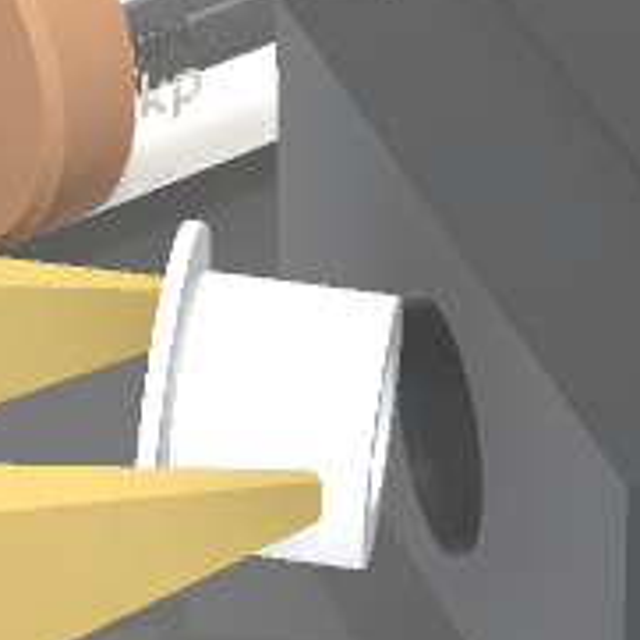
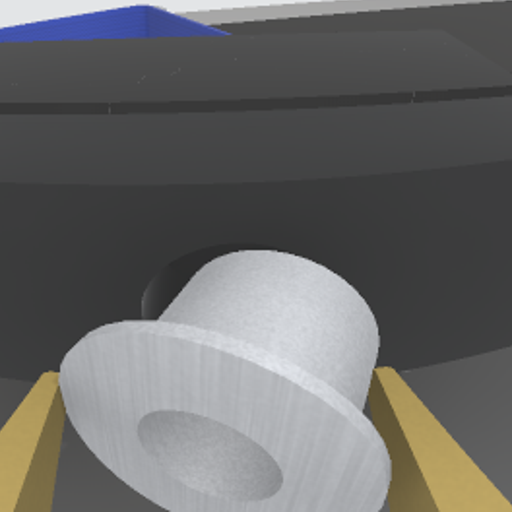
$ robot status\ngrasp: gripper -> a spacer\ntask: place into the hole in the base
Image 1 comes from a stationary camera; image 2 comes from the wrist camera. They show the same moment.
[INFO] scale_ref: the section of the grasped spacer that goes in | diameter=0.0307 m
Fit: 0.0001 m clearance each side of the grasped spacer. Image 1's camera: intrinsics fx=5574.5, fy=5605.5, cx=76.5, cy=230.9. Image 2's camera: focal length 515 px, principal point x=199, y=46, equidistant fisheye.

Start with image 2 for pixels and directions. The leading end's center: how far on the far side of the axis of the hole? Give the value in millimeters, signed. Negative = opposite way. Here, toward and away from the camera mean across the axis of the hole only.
-3.3
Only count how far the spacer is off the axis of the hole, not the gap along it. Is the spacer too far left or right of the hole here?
right
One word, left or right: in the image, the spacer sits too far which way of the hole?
right
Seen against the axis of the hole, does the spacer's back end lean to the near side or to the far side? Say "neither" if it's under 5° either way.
near side
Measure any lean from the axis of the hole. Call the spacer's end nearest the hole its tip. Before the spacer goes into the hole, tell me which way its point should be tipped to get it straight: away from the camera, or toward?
Toward
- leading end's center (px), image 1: x=382, y=433
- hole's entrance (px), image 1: x=438, y=427
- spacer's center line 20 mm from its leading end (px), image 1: x=205, y=409
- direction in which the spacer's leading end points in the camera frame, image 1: [0.98, 0.13, -0.12]
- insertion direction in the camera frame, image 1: [0.96, -0.15, 0.22]
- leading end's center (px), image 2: x=276, y=333
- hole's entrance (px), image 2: x=235, y=313
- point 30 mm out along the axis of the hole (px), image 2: x=246, y=472
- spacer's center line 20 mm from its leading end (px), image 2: x=223, y=431
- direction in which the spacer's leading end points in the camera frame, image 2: [0.43, -0.19, 0.88]
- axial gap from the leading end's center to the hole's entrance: 8.5 mm
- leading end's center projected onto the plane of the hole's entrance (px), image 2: x=270, y=295
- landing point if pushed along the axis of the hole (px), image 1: x=454, y=421
